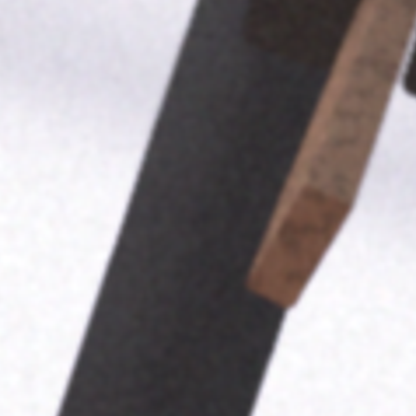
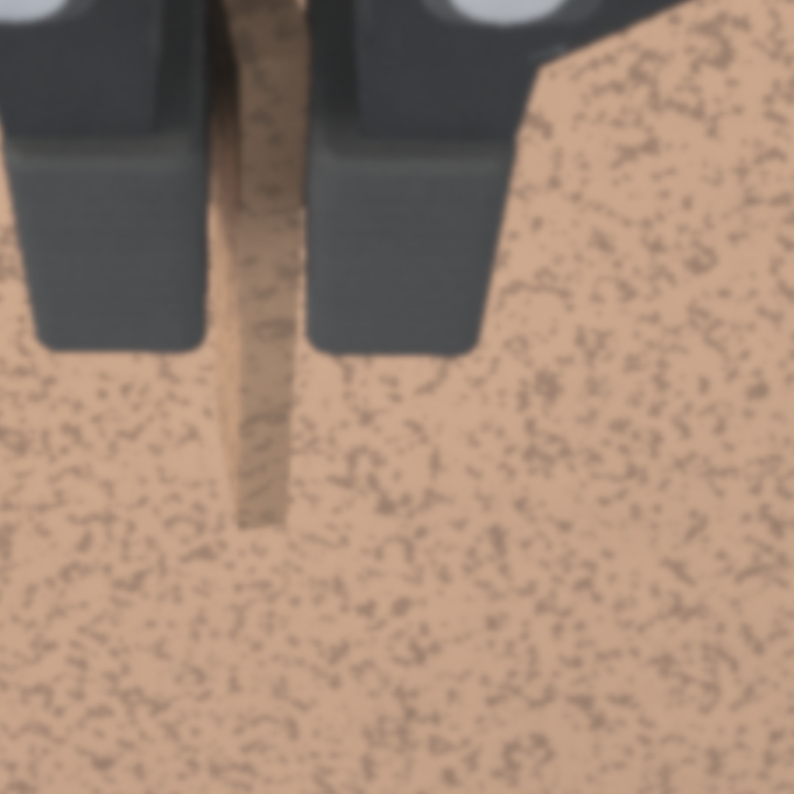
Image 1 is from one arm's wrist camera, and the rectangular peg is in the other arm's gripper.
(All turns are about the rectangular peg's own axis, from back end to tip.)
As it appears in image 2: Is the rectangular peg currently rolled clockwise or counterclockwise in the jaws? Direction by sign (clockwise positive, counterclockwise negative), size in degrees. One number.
-11
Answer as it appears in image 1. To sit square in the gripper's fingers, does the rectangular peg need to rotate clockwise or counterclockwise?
counterclockwise
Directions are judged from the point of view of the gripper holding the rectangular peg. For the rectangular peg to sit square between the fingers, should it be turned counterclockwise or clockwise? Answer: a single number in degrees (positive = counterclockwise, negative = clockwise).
-11
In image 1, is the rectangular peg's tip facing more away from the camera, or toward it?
toward
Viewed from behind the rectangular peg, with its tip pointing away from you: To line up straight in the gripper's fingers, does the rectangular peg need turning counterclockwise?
no
